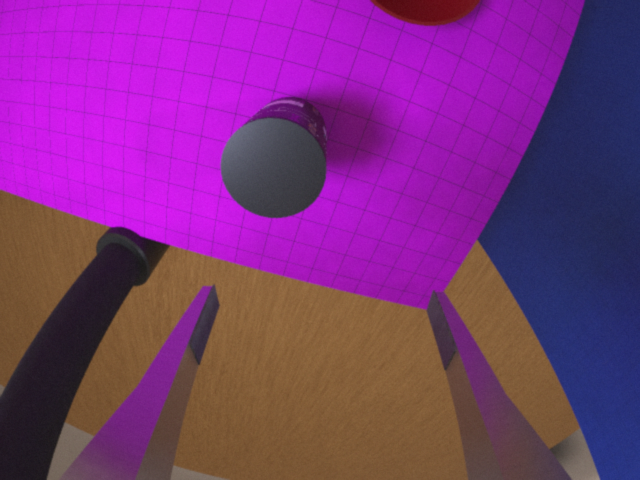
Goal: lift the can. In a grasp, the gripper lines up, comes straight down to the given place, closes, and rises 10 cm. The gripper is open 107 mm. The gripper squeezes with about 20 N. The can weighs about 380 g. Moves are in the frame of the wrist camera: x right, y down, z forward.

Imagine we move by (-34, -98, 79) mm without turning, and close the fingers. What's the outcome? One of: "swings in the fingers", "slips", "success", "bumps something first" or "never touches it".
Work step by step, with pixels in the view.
Open fingertips: (210, 149) and (348, 149)
Their height above the table: 82 mm
Way in: clear.
The fingers overlap it by 28 mm from their tips.
Width at the pads: 73 mm
Once gripped, the pads press on it head-on.
Weight: about 380 g
Center of mass: (282, 148), 8 mm horizontally from the middle of where it's gripped
The pads can hold that.
Answer: success
